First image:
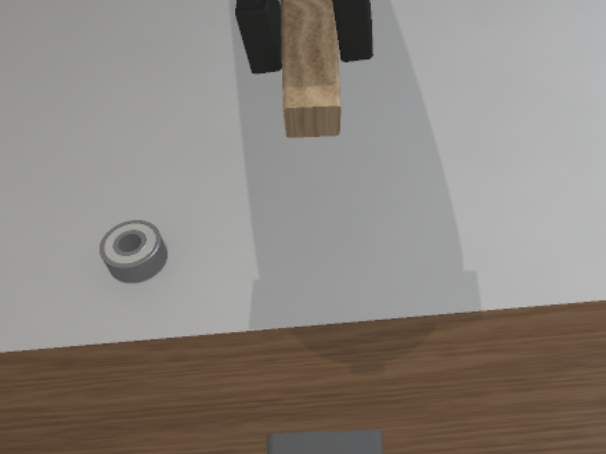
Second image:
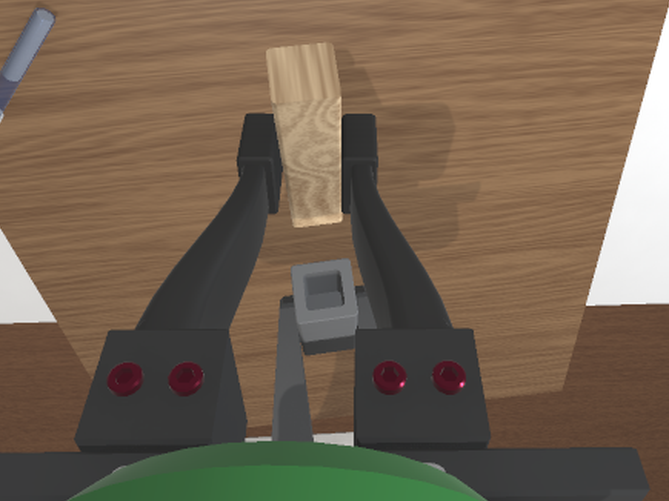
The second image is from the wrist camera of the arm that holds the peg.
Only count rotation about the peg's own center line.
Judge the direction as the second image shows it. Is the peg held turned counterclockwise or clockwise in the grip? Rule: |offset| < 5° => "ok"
counterclockwise
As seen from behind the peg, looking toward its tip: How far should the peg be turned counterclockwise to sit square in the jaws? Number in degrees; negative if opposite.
-8
